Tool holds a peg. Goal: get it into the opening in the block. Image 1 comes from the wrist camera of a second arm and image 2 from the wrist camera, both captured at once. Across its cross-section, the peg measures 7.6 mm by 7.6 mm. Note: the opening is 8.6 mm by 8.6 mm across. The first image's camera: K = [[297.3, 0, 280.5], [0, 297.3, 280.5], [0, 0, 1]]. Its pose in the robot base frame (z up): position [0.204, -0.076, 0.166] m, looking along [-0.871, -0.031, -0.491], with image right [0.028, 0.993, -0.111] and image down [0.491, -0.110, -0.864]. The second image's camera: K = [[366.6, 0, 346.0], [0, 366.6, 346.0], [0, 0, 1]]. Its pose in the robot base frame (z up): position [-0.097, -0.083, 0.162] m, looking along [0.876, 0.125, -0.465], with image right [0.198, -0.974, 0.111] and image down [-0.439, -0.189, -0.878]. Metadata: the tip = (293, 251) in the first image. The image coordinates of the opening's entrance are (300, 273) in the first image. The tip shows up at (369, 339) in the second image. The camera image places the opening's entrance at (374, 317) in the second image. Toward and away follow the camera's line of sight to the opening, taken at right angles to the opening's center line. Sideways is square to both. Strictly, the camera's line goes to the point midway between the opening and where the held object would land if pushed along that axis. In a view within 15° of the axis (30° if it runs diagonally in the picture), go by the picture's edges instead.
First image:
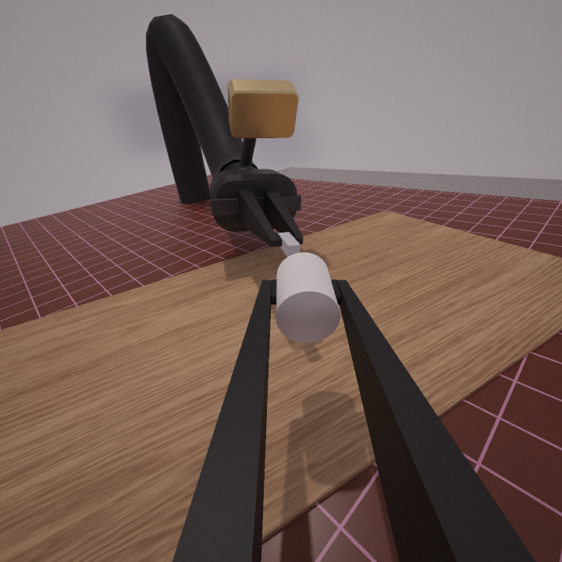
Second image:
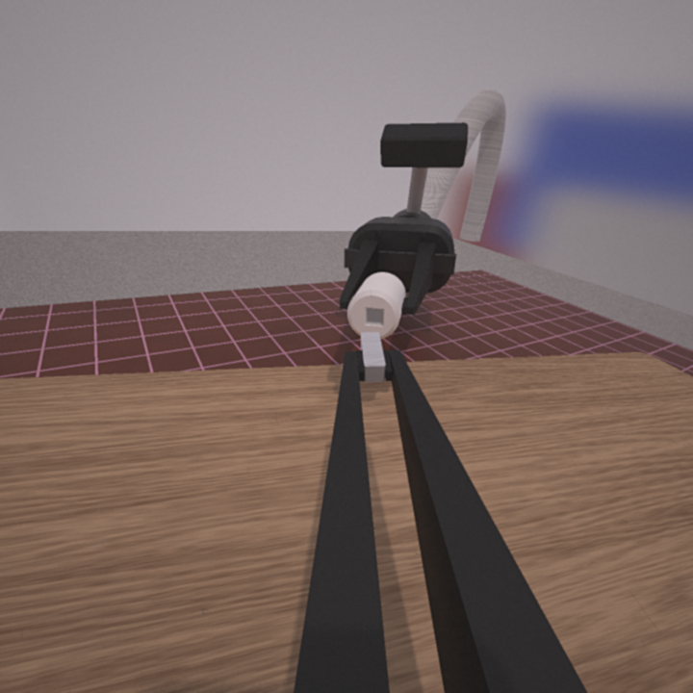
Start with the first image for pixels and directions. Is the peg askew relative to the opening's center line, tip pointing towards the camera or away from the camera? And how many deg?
3 degrees towards

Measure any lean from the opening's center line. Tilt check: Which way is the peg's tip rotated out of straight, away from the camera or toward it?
The tip is rotated 3° toward the camera.

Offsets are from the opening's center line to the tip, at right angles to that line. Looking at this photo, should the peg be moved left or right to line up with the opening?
It should be moved right.

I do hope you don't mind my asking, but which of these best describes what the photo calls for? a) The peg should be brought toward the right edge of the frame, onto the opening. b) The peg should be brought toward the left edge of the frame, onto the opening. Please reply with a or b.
a

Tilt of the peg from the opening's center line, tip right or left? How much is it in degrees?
14 degrees right

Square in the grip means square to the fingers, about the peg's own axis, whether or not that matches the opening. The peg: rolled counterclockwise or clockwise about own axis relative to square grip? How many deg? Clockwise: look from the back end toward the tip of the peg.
0 degrees

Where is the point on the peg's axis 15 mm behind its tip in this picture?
(287, 243)

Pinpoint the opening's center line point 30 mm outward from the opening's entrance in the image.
(297, 249)

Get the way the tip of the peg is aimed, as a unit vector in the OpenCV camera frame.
[0.24, 0.43, -0.87]

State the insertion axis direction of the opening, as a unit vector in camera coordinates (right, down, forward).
[0.00, 0.51, -0.86]

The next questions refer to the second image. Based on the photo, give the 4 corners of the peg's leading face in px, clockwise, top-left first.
(360, 331), (378, 331), (378, 347), (360, 347)

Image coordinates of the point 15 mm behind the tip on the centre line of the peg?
(372, 358)

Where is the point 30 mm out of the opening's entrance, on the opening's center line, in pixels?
(363, 342)

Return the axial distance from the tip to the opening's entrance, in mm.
27.2

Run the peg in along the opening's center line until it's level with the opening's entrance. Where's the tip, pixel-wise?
(379, 317)

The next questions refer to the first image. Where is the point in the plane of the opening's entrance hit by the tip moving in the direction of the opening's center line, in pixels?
(295, 273)
